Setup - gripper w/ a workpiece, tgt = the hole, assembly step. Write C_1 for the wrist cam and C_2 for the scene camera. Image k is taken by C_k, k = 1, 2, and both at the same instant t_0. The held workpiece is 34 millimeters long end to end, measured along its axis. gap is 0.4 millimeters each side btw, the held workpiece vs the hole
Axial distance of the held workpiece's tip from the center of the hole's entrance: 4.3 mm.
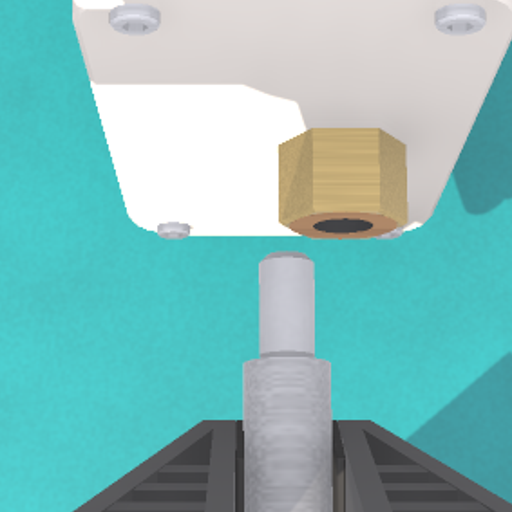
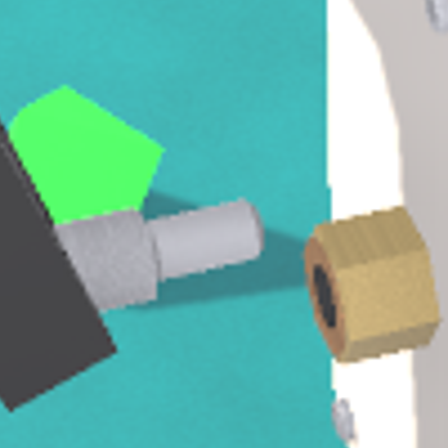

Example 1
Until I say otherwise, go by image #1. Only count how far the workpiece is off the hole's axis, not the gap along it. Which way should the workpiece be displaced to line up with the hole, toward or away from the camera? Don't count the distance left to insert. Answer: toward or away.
away
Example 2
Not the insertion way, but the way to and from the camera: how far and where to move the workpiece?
5.1 mm farther from the camera
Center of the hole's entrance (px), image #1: (343, 225)
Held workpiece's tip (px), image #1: (286, 255)
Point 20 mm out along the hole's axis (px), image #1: (346, 417)
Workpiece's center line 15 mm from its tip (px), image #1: (287, 404)
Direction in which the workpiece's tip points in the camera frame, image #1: [0.00, -0.97, 0.24]
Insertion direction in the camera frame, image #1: [0.00, -0.97, 0.24]
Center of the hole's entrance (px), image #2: (325, 296)
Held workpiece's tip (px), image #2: (258, 226)
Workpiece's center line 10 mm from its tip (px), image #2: (153, 250)
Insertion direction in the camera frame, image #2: [0.94, -0.22, 0.27]
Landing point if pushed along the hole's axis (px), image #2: (303, 216)
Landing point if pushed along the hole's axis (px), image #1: (286, 213)
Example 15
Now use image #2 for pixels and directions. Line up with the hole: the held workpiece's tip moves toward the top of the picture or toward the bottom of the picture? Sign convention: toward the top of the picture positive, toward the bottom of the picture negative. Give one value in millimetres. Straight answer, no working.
-7.6
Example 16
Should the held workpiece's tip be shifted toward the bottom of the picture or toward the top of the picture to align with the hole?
Down
